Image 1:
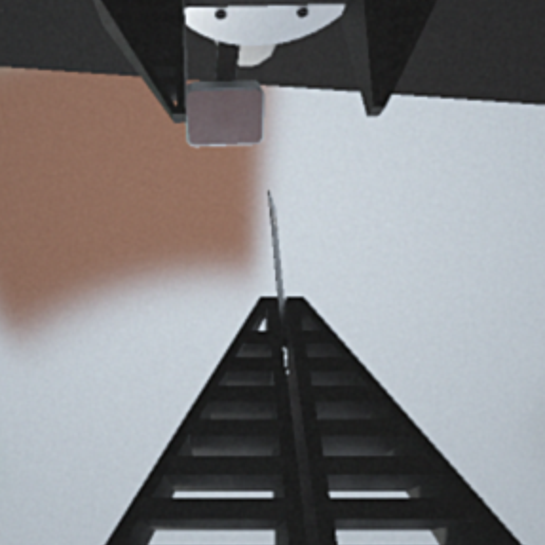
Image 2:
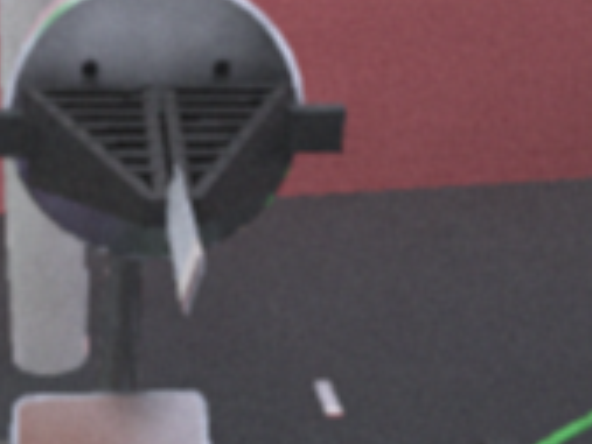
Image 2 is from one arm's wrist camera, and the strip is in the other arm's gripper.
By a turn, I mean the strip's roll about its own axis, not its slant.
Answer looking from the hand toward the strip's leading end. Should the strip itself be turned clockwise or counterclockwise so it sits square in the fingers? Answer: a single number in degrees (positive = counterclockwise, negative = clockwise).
-17
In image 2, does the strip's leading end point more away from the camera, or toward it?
Toward
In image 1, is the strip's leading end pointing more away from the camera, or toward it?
Away
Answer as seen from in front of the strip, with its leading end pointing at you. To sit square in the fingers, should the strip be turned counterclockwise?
Yes
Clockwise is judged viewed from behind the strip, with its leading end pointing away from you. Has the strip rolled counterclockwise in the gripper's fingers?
Yes
